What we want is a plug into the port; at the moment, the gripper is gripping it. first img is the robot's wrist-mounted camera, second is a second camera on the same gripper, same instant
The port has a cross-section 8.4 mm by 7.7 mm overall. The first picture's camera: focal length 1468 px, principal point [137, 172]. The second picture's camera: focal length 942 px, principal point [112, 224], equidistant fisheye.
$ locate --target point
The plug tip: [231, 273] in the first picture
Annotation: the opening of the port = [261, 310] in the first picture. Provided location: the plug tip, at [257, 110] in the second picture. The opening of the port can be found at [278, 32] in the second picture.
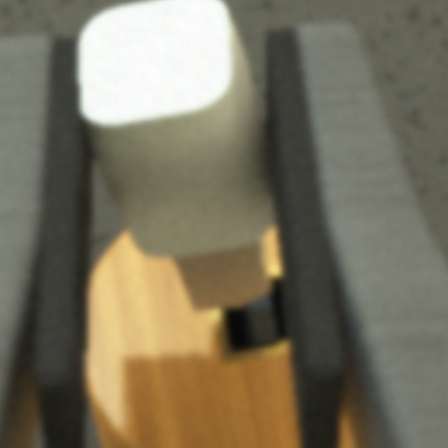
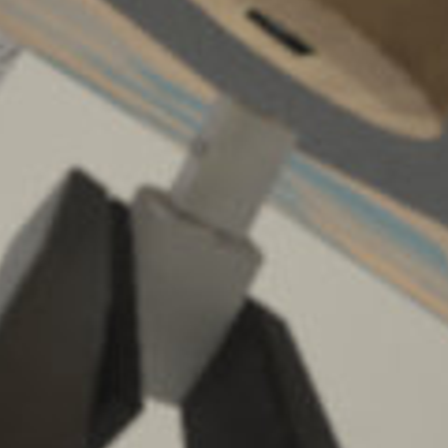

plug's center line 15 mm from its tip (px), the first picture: [195, 173]
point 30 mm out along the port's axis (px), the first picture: [254, 129]
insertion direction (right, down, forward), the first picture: [0.09, 0.56, 0.82]
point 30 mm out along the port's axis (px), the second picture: [105, 283]
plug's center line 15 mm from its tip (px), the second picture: [188, 243]
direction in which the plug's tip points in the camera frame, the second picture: [0.44, -0.88, -0.20]
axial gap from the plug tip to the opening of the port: 7.5 mm
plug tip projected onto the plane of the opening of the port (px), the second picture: [299, 48]
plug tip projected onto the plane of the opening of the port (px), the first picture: [234, 312]

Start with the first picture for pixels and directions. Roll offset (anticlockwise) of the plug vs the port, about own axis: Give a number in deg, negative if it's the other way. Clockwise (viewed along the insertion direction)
-7

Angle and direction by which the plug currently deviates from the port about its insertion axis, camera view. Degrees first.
7° clockwise

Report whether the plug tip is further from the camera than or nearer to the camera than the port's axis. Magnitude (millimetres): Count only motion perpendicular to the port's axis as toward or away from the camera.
0.1 mm nearer

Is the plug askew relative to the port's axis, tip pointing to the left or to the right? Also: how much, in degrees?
10 deg right

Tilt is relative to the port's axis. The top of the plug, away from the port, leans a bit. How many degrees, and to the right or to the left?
10° to the left

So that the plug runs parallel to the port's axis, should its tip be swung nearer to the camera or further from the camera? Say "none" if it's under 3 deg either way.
further

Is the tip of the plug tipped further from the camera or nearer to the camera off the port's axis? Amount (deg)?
6 deg nearer
